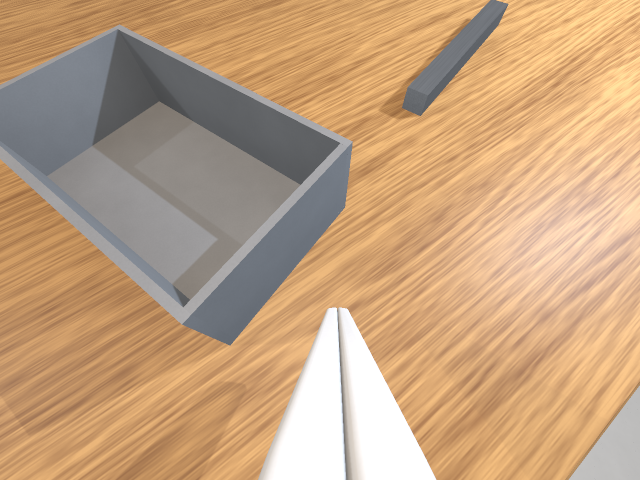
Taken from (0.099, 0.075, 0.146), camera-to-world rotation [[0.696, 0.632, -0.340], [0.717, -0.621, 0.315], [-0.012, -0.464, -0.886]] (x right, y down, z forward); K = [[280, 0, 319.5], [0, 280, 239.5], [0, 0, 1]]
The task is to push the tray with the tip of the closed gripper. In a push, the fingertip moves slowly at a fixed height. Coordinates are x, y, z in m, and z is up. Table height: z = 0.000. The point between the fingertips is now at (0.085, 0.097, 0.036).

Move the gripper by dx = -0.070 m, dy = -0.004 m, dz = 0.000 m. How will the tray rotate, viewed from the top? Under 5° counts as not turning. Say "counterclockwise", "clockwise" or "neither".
neither
